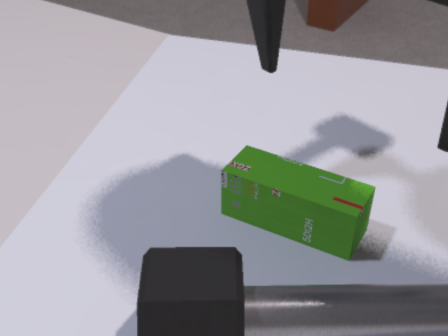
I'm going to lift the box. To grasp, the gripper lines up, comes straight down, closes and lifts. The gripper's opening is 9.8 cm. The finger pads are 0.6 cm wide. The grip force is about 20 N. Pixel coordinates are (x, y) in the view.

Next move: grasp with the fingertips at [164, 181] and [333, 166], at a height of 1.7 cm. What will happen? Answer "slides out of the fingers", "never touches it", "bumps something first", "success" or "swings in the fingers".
slides out of the fingers
